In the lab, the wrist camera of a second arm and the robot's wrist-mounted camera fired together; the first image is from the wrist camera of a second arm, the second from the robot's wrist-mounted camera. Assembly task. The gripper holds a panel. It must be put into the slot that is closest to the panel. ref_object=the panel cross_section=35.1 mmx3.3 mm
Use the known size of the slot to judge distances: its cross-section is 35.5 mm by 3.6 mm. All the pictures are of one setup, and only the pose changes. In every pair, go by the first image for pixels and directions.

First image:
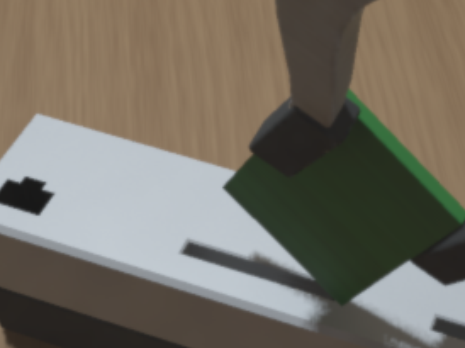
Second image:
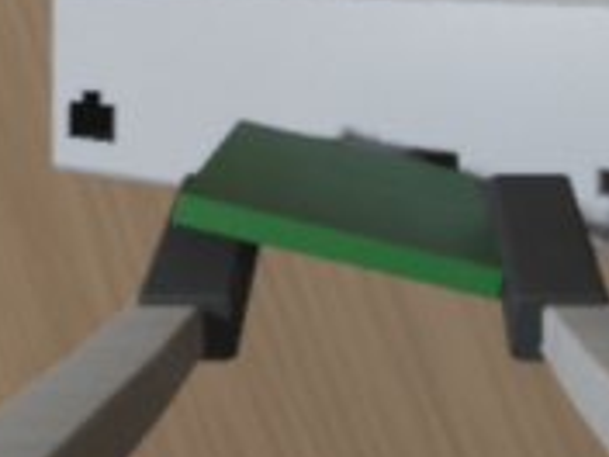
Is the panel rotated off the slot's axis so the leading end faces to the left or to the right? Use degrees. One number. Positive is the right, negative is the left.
-26.8
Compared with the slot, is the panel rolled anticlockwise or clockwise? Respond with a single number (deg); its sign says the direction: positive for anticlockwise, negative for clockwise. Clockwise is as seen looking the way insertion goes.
-13.6

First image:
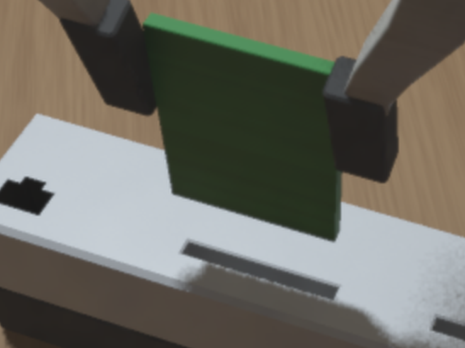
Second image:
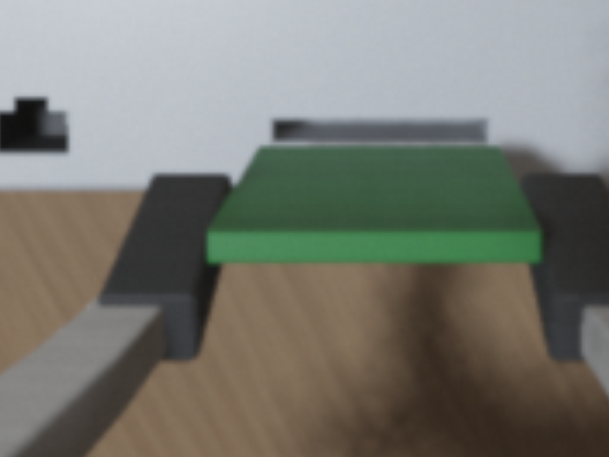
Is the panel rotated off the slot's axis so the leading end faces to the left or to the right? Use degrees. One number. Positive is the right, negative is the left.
0.0
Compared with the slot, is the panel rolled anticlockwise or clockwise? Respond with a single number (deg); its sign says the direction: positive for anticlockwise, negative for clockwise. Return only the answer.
0.0

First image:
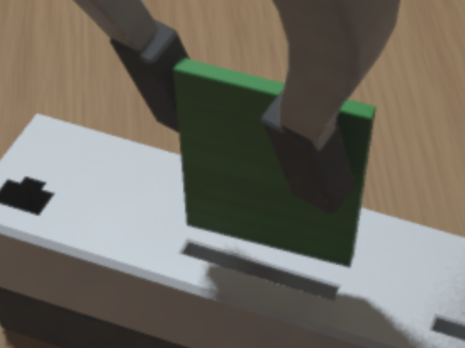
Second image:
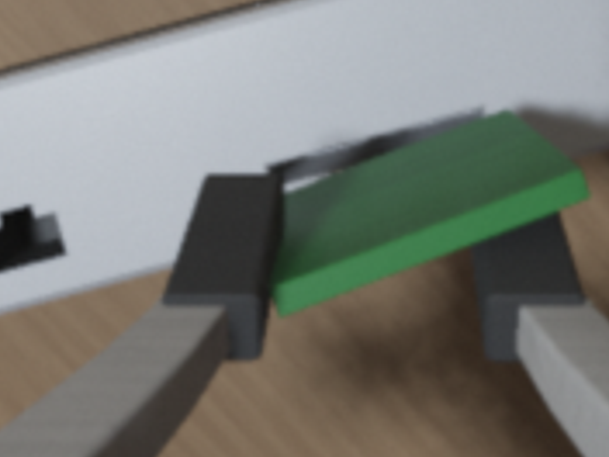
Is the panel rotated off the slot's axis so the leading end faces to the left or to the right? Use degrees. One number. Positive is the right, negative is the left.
-2.9
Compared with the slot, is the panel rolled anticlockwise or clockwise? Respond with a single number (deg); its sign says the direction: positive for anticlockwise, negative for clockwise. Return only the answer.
5.0

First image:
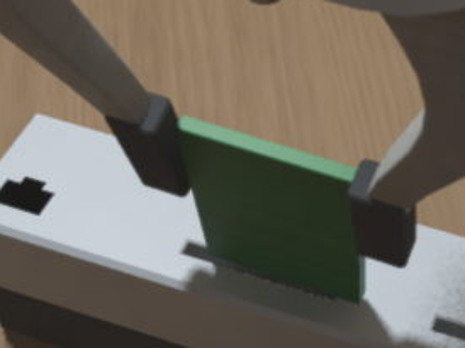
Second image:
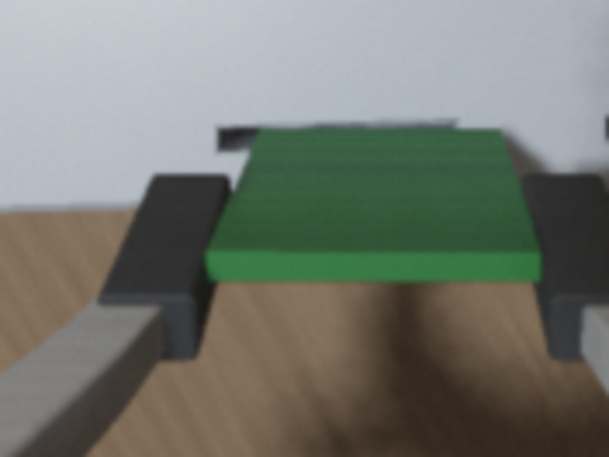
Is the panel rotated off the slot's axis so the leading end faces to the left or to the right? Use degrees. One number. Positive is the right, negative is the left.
3.2
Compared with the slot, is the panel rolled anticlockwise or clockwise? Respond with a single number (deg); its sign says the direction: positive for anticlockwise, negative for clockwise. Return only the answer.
-1.7

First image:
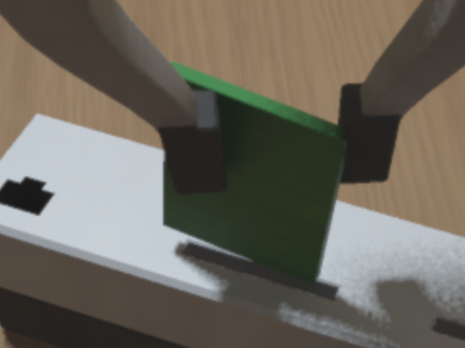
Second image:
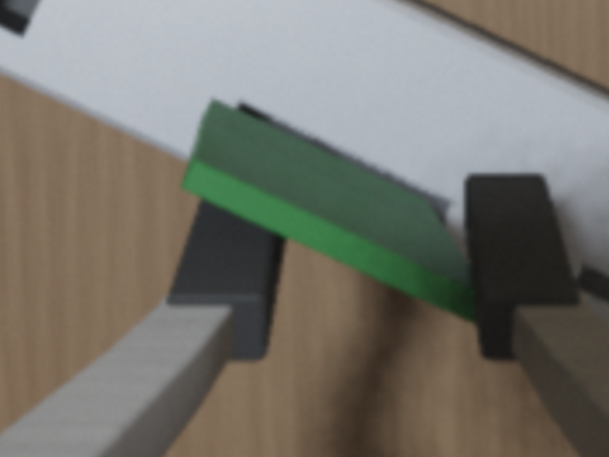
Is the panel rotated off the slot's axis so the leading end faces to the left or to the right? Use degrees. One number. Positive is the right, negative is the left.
-7.2
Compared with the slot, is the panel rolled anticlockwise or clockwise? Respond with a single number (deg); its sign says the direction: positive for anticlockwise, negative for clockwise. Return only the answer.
-1.2
